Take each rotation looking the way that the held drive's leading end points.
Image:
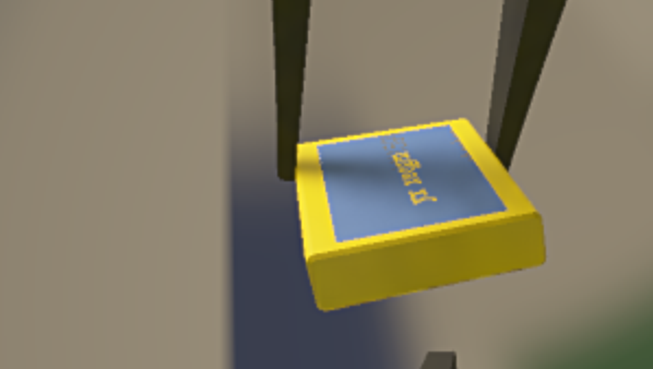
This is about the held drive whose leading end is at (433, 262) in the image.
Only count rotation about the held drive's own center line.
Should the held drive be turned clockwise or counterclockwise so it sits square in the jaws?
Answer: counterclockwise
